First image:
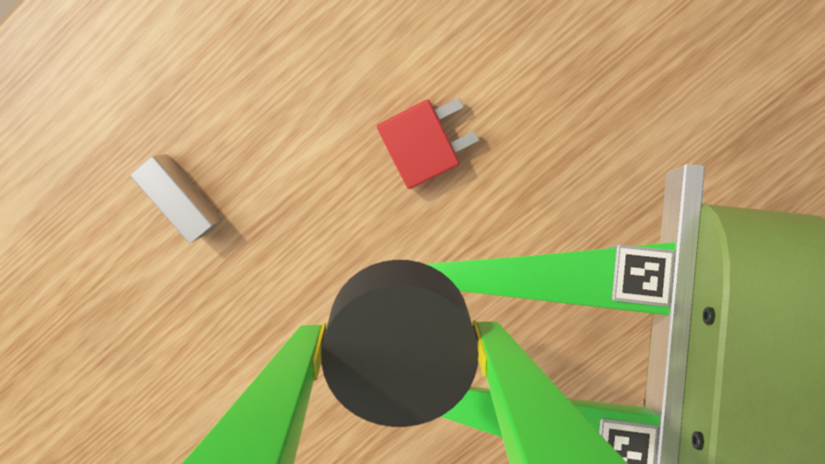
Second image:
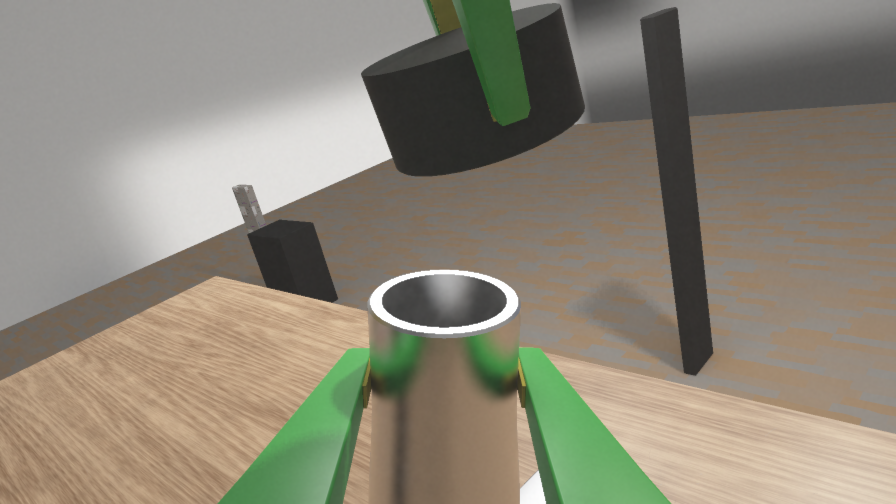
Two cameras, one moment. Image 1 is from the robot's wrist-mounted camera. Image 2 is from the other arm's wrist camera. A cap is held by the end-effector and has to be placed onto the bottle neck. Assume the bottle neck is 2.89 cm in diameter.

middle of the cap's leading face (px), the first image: [399, 325]
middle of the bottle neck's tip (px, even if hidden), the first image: [400, 338]
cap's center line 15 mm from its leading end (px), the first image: [400, 355]
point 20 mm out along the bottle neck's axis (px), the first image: [399, 349]
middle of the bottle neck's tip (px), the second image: [444, 298]
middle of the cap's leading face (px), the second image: [488, 135]
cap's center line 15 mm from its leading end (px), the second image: [461, 49]
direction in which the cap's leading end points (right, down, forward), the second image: [0.31, 0.86, 0.40]
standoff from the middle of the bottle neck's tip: 31 mm
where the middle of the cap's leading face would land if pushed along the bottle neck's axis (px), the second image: [484, 297]
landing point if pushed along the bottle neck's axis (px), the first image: [401, 312]
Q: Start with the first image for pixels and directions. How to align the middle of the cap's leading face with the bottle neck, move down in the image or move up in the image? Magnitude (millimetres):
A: down, 8 mm
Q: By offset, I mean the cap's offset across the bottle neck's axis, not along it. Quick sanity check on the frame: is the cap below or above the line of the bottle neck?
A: Above
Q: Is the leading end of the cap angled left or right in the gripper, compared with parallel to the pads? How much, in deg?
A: 0°
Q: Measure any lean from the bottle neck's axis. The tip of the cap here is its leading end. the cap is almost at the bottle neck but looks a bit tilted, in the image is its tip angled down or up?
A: its tip is angled up.
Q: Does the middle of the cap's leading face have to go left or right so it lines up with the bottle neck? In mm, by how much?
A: 0 mm
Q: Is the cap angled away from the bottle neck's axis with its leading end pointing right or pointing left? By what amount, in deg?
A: left, 1°
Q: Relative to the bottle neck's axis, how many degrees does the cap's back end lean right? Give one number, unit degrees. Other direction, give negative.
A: 1
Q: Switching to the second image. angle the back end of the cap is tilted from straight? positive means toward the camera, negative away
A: +4°
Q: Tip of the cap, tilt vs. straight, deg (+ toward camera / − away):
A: -4°
